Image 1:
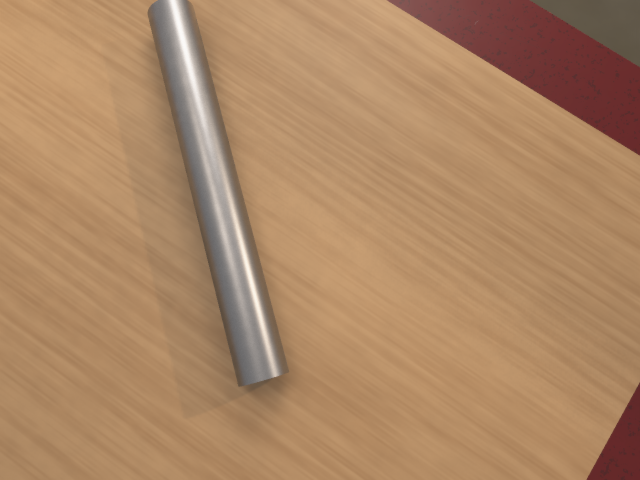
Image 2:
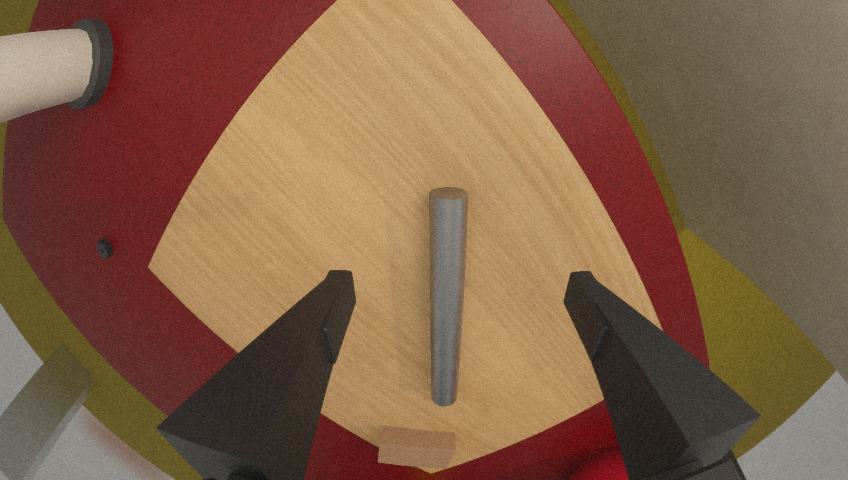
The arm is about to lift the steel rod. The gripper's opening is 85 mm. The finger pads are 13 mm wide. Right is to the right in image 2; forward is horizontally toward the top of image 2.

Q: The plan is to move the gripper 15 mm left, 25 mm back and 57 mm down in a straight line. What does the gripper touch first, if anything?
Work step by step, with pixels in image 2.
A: Path of the gripper's tip: (462, 289) to (428, 268)
Height above the table: 116 mm to 59 mm
Nothing is in the way.
Answer: Nothing
